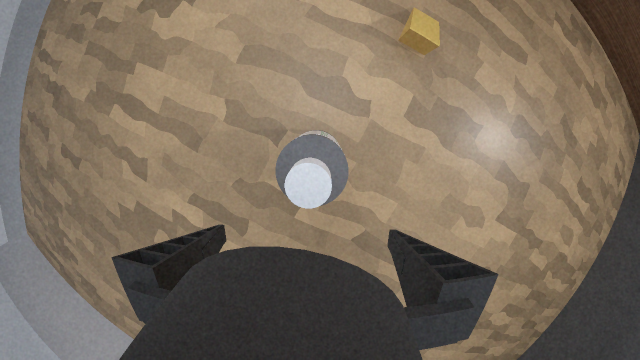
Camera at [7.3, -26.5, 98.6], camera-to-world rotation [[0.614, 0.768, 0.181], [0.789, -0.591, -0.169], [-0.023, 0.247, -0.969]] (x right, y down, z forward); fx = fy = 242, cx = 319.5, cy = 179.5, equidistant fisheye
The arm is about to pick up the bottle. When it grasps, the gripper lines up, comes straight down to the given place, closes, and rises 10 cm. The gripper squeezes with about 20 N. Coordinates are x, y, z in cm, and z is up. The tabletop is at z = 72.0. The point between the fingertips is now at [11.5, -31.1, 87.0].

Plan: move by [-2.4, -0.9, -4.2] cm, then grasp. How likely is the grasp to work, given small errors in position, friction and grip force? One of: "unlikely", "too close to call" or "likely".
too close to call

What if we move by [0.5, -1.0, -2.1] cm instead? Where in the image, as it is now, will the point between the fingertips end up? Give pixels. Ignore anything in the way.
[300, 235]

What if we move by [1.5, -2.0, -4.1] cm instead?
[300, 239]

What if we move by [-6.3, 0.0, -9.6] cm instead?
[269, 133]

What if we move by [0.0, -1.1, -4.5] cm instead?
[297, 216]

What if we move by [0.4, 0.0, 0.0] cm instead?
[309, 242]

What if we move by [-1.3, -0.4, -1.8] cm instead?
[288, 211]

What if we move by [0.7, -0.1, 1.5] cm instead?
[309, 261]

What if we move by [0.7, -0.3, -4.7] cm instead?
[312, 216]
